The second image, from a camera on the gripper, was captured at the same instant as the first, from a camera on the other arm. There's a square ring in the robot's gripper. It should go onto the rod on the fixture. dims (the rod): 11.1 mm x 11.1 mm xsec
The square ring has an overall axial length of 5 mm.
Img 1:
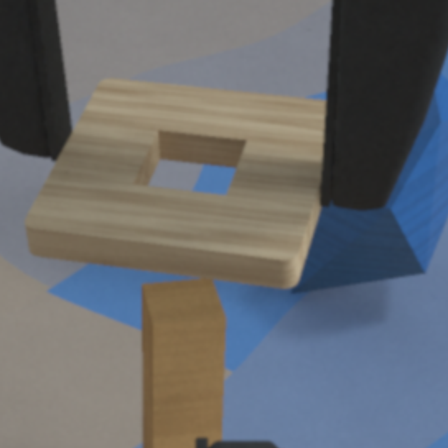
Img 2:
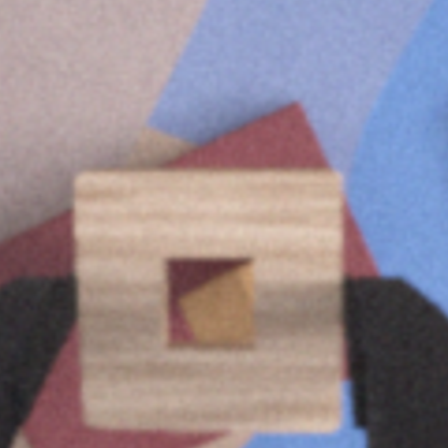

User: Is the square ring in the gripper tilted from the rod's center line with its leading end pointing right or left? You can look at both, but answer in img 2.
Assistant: right
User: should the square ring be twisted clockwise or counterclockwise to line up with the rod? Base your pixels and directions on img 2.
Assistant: counterclockwise
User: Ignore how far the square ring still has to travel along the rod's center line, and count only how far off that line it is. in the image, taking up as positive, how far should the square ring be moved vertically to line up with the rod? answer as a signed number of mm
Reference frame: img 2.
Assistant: -4.5 mm
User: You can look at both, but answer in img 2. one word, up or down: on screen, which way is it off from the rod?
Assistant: up
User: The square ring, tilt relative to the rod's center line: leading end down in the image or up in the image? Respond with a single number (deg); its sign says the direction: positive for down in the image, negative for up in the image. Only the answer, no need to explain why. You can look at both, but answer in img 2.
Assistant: -7.4
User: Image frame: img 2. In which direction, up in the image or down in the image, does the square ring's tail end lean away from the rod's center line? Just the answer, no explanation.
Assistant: down
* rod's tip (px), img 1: [183, 300]
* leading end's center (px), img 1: [192, 191]
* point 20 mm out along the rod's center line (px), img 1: [185, 185]
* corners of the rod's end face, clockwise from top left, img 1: [141, 283], [212, 277], [226, 317], [153, 324]
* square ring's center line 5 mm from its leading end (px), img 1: [190, 163]
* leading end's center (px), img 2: [212, 297]
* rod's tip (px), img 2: [222, 316]
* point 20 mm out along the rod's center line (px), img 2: [210, 329]
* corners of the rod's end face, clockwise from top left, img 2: [178, 300], [238, 272], [267, 333], [206, 361]
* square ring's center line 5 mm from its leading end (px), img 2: [207, 304]
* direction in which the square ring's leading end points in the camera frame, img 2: [0.06, -0.14, 0.99]
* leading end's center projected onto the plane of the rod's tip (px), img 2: [222, 289]
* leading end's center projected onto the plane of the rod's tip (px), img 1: [190, 284]
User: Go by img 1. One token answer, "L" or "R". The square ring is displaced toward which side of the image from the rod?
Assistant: R
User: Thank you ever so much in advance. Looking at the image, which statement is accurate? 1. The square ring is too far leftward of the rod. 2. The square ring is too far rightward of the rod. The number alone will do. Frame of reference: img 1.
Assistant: 2
